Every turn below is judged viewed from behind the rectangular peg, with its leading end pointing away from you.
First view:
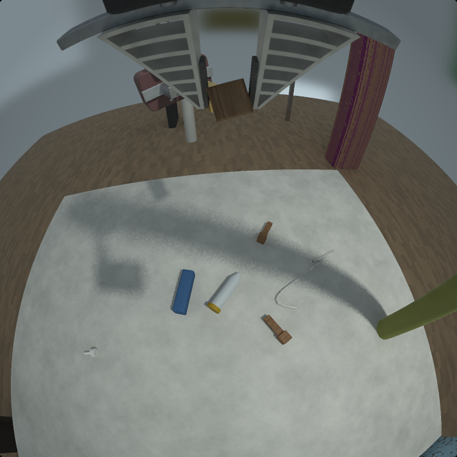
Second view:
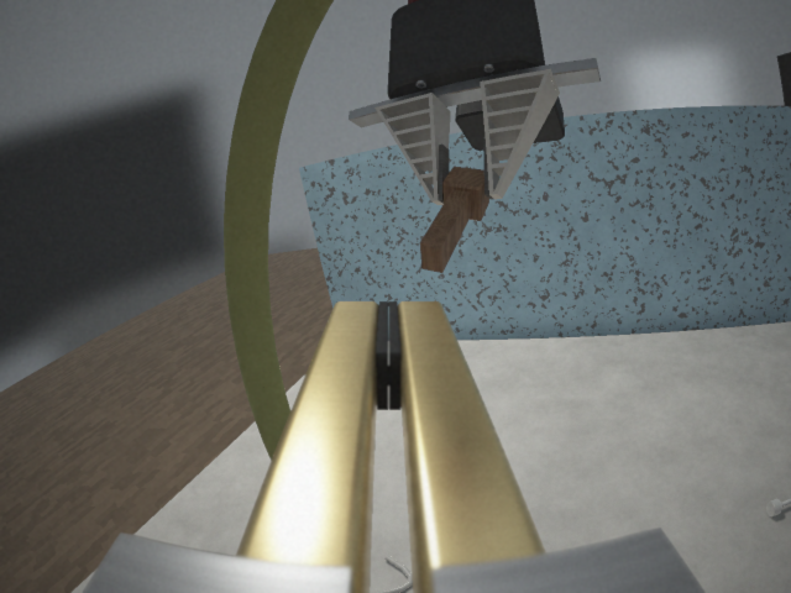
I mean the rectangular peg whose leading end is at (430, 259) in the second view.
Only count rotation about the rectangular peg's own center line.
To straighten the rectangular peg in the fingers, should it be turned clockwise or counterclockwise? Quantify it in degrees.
Clockwise, 16.0 degrees

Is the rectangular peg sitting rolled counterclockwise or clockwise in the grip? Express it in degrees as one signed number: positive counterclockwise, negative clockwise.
16.0

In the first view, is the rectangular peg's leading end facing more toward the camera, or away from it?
Away
